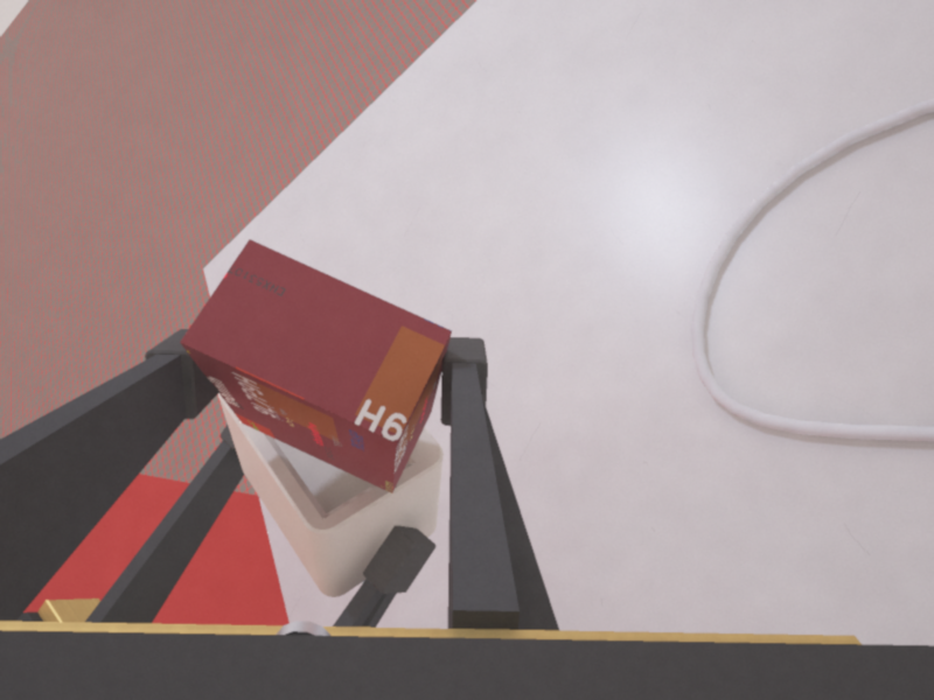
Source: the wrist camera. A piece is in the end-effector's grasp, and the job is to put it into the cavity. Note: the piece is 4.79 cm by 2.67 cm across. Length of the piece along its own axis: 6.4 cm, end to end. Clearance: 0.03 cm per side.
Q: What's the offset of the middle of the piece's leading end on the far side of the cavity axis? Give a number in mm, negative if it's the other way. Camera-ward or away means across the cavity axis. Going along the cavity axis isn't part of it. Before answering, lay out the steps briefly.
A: Leading end at [338, 417], cavity at [324, 428]
Gap along the axis ≈ 9.4 mm
Pushed straight in, it lands at [340, 435]
Its miss has a component of 9.8 px nearer to the camera
Scale that way ≈ 2.69 px/mm
Offset = 9.8 / 2.69 = 3.6 mm
Final answer: -3.6
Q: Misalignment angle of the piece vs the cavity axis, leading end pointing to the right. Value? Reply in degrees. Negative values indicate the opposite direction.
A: 2
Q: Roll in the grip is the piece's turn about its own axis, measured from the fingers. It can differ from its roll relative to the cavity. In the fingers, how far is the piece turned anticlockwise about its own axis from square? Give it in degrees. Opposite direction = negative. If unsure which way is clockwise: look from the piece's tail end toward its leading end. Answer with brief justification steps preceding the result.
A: Across its leading end, its midline runs from [265, 383] to [412, 451]
Square in the fingers, that would run from [255, 413] to [420, 421]
So it's rolled about 23° clockwise
Final answer: -23
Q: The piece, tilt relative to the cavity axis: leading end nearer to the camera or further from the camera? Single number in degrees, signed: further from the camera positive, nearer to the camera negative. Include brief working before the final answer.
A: If it were straight, the piece would be seen about 36° from end-on
It's seen about 16° from end-on
Its tail end leans 36 - 16 = 20° nearer to the camera, so its leading end points further from the camera
Final answer: 20
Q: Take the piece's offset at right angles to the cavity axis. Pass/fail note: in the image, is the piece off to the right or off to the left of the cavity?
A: Off to the right
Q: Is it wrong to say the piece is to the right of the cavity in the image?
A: No
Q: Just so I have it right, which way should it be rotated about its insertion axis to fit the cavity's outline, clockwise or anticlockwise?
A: Clockwise
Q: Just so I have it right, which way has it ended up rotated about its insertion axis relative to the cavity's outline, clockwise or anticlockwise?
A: Anticlockwise
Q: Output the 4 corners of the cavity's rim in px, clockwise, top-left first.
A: [246, 397], [322, 359], [406, 461], [325, 510]
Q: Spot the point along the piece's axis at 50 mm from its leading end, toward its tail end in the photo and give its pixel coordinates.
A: [325, 359]
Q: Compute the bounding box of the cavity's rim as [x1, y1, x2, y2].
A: [246, 359, 406, 510]
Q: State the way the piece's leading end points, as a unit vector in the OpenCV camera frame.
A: [-0.12, 0.36, 0.93]
